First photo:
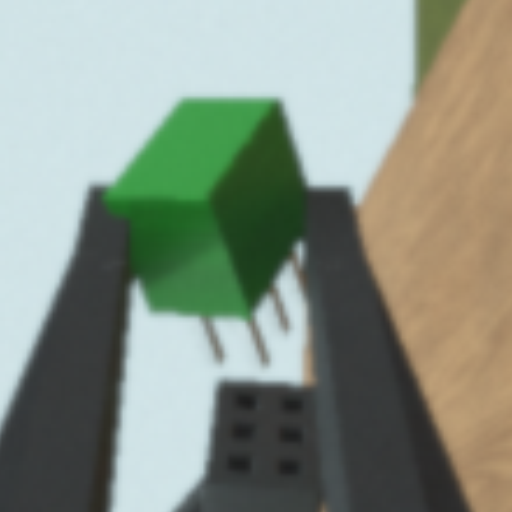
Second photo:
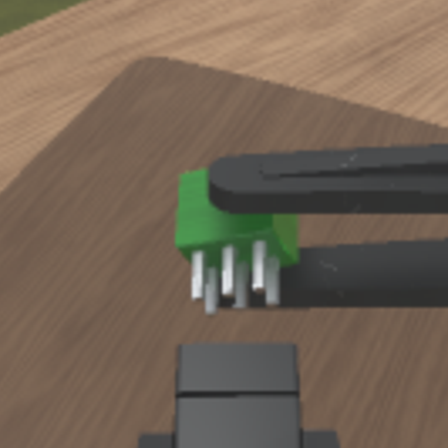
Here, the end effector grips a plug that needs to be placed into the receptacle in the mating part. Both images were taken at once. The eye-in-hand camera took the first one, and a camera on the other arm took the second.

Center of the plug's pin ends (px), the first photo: (259, 330)
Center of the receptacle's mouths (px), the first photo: (268, 432)
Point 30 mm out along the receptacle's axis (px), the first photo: (283, 189)
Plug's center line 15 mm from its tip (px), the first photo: (216, 210)
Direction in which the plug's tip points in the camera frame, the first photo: [0.26, 0.82, 0.51]
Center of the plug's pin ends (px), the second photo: (235, 302)
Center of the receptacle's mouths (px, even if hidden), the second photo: (237, 371)
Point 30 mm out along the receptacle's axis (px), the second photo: (235, 239)
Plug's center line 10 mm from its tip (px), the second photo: (237, 247)
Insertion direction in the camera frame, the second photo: [0.03, 0.77, -0.64]
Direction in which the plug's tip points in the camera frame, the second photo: [-0.02, 0.93, -0.37]
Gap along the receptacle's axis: 13.2 mm
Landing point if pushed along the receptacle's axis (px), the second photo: (235, 364)
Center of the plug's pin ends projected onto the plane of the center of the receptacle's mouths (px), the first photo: (253, 430)
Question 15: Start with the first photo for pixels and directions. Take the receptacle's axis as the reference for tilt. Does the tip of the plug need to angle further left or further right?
Further left
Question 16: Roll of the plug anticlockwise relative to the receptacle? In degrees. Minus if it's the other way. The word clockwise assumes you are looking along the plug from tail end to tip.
-21
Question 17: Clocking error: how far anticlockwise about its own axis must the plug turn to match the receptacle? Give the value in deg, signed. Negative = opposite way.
+21
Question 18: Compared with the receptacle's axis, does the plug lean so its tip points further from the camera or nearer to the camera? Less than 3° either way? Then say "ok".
ok
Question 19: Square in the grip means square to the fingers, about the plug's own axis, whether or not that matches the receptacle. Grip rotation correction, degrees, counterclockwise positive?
+26°
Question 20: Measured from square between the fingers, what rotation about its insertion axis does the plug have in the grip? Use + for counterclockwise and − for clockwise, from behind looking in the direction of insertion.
-26°
